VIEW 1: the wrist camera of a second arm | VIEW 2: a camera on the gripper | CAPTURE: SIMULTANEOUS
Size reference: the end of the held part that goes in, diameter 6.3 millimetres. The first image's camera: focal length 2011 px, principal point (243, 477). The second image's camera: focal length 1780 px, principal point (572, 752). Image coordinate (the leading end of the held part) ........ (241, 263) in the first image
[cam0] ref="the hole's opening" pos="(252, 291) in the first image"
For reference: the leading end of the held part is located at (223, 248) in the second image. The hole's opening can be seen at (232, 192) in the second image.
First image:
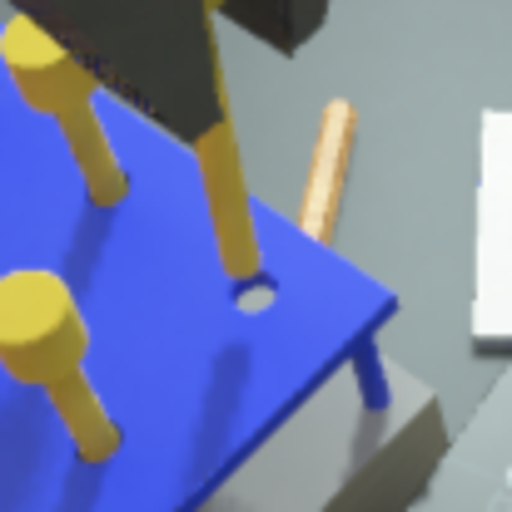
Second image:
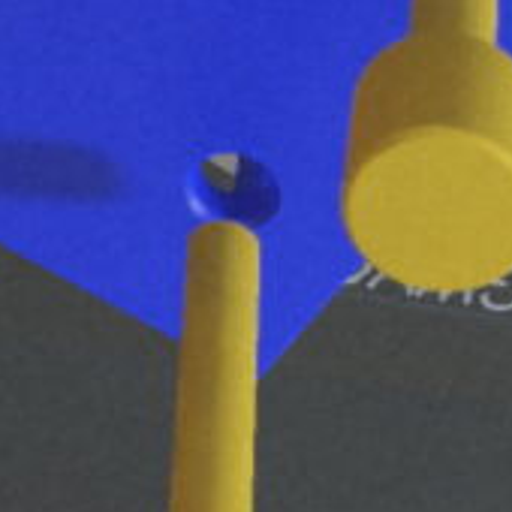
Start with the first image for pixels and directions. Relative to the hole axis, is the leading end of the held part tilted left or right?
left
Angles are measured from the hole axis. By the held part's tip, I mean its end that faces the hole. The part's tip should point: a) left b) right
b
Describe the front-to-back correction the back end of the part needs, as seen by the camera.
Leaning toward the camera
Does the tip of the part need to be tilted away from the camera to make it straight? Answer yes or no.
yes
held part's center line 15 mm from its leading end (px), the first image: (228, 202)
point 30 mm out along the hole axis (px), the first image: (210, 179)
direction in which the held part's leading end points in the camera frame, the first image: [0.13, 0.53, 0.84]
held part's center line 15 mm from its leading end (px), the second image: (217, 374)
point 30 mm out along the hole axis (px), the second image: (191, 426)
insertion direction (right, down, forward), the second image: [0.00, -0.81, 0.58]
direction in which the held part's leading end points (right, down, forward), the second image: [-0.07, -0.85, 0.52]
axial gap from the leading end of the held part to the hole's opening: 7.9 mm
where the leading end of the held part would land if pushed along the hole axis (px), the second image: (233, 191)
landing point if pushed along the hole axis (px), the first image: (251, 290)
